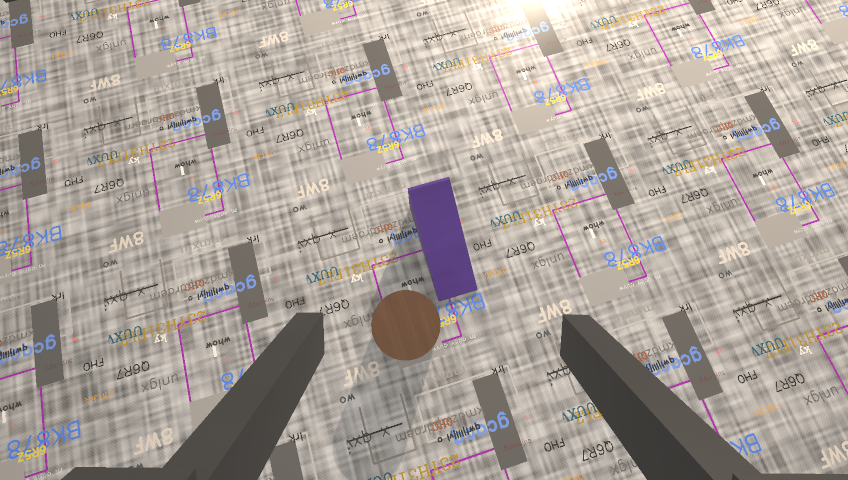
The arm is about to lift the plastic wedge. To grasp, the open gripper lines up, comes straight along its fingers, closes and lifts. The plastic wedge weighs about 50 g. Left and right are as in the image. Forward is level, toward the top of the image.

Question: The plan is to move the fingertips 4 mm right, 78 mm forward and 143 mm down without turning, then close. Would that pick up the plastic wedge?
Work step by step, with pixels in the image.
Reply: Open fingertips: (381, 230) and (494, 231)
Their height above the table: 25 mm
Way in: clear.
The fingers overlap it by 3 mm from their tips.
They meet a corner or a slope.
That's too steep for friction to hold.
Answer: No
